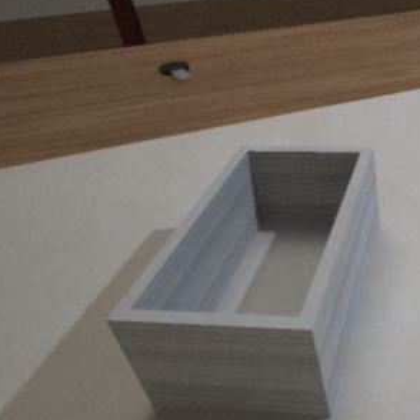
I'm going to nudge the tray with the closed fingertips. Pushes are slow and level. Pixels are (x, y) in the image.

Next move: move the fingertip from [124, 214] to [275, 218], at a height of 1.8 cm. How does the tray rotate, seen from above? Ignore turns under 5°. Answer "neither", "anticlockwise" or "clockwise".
clockwise

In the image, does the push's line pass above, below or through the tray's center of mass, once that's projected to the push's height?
Above it

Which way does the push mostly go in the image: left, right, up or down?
right
